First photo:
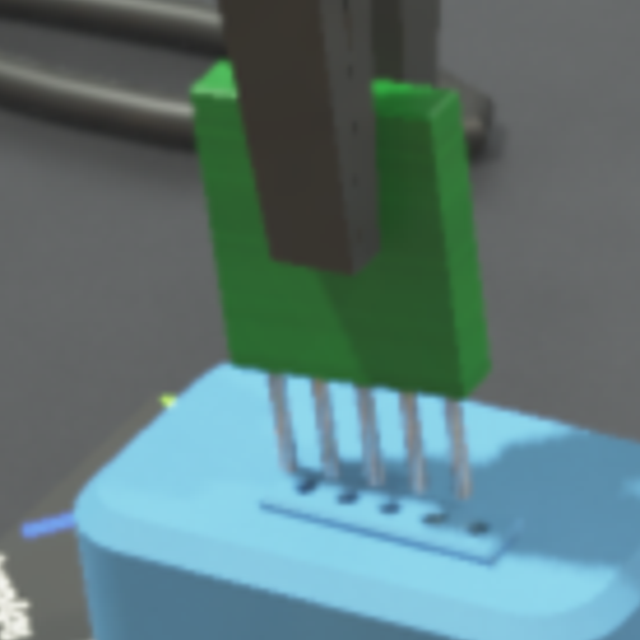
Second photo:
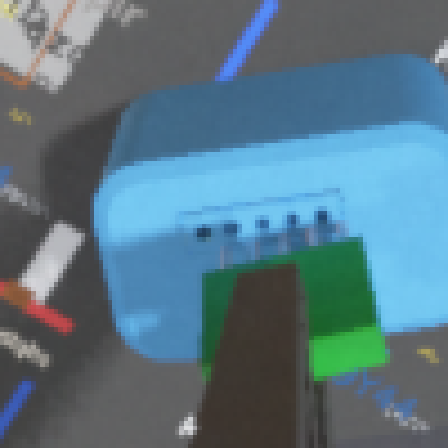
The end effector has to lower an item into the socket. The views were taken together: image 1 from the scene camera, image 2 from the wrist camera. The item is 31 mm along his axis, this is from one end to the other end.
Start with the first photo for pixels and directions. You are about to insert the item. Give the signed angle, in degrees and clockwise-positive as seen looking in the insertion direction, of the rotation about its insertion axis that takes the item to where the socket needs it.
+4°
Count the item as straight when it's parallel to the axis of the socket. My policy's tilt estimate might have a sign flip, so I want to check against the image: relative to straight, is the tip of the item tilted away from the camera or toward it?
The tip is tilted toward the camera.
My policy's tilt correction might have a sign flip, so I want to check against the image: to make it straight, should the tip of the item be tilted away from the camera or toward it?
The tip should be tilted away from the camera.
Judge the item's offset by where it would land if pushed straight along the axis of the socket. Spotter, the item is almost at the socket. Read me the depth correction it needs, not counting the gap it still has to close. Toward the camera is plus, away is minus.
+2.8 mm
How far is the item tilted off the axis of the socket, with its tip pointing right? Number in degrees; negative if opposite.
1
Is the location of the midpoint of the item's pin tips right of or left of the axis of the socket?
Left
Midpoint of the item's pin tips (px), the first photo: [375, 481]
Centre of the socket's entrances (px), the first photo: [390, 506]
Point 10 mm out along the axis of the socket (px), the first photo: [377, 388]
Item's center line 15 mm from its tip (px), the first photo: [351, 297]
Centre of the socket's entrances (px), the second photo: [262, 224]
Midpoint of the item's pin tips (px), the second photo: [283, 237]
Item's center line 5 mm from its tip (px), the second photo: [285, 255]
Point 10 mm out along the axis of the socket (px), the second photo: [259, 258]
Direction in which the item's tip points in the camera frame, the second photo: [-0.03, -0.38, 0.92]
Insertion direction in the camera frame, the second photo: [0.02, -0.35, 0.94]
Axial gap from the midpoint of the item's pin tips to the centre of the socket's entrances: 0.5 mm
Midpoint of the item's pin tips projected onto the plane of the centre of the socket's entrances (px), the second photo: [283, 236]
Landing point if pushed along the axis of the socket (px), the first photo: [376, 487]
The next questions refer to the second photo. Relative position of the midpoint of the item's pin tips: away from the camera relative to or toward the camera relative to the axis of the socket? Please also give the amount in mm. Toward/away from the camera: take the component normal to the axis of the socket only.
Away, 1.3 mm
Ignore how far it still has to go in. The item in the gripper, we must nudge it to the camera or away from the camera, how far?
To the camera, 1.3 mm.
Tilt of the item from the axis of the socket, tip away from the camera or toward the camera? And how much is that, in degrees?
Toward, 2°
